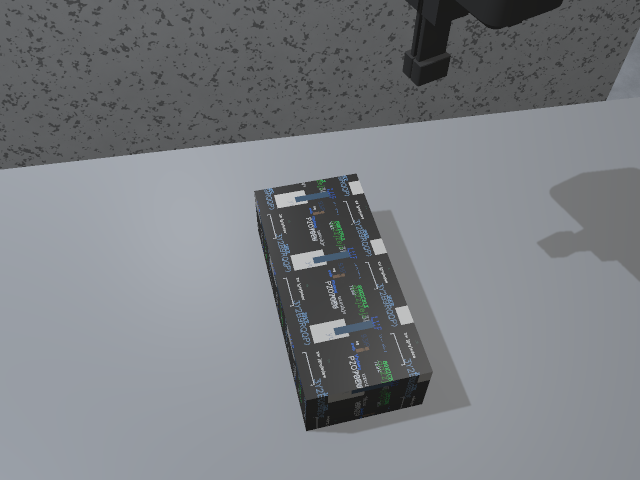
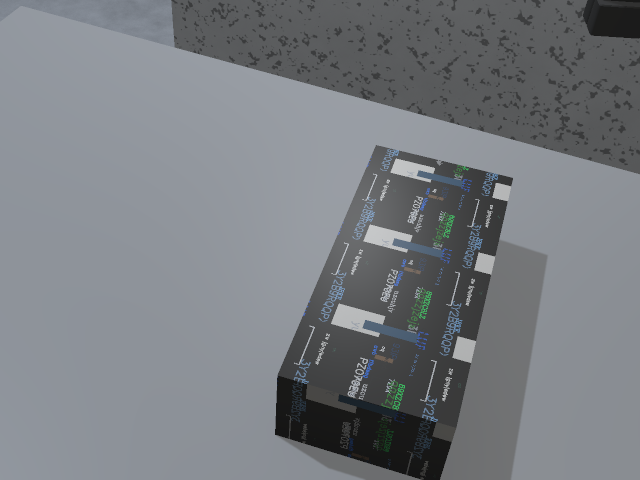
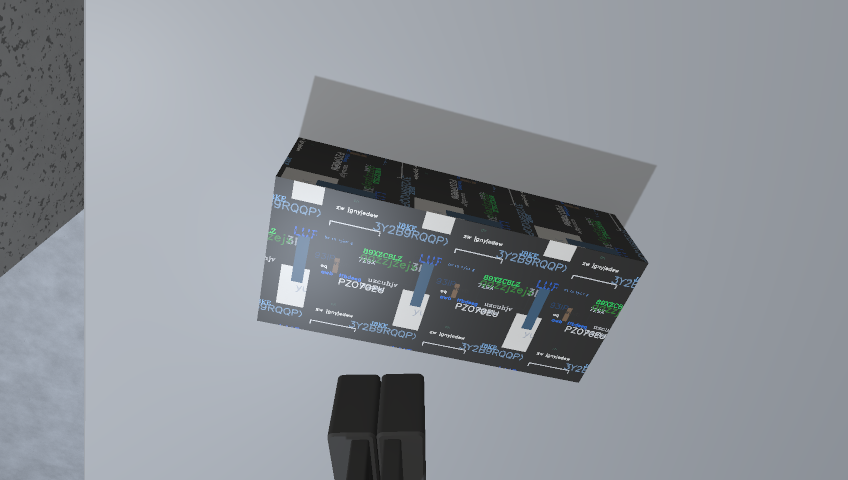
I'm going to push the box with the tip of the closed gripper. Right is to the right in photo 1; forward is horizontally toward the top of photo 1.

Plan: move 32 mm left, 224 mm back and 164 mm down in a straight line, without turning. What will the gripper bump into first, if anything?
Nothing
